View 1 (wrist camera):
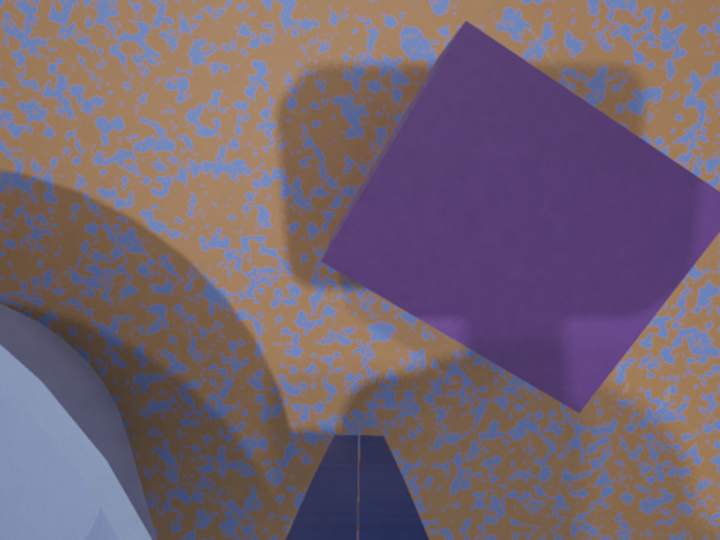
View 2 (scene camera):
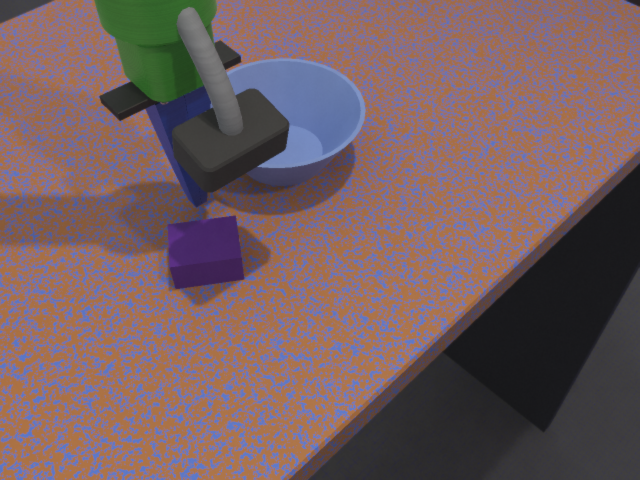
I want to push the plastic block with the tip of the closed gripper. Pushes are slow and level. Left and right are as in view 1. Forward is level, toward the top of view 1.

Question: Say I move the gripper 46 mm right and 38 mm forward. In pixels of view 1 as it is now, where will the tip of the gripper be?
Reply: [612, 263]

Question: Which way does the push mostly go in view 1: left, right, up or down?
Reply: right

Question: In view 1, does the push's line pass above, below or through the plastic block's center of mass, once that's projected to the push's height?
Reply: Below it

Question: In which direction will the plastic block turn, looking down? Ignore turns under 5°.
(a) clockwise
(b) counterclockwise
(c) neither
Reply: b
